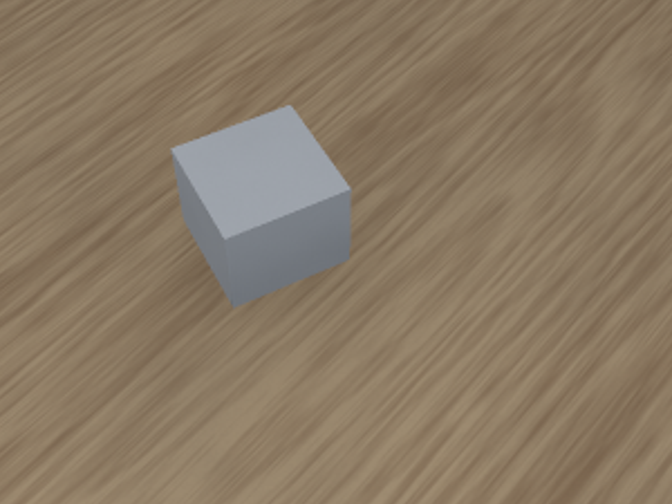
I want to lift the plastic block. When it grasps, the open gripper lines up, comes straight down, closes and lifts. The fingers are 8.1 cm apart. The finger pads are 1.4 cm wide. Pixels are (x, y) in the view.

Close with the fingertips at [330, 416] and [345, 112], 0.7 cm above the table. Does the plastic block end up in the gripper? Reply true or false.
false
